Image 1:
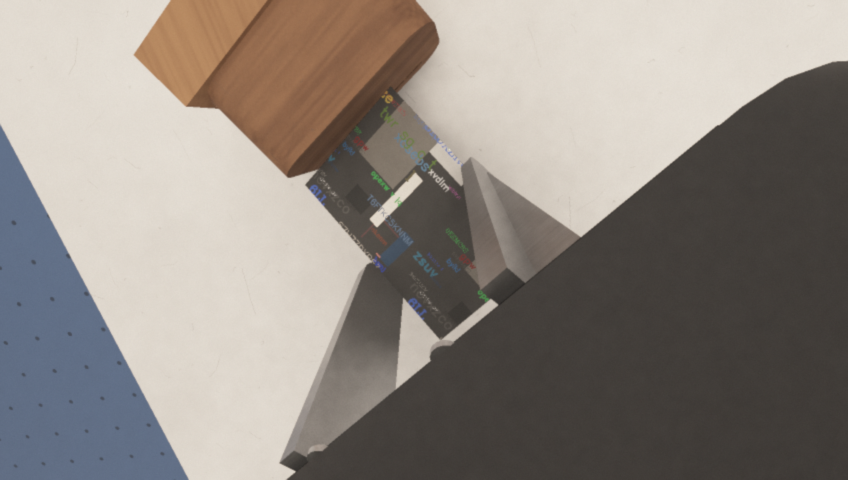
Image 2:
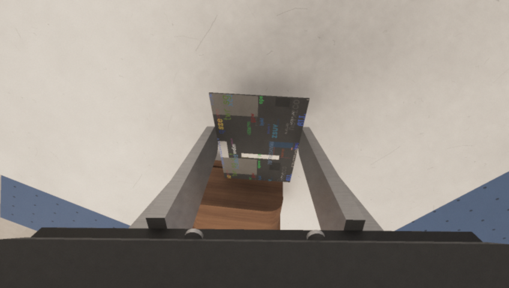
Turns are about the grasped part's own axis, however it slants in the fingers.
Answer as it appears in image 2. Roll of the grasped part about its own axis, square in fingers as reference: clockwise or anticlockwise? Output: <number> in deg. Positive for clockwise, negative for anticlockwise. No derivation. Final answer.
4
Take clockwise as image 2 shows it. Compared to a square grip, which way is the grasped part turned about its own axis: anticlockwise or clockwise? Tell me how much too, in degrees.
4 degrees clockwise
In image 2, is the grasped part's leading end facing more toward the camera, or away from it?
away
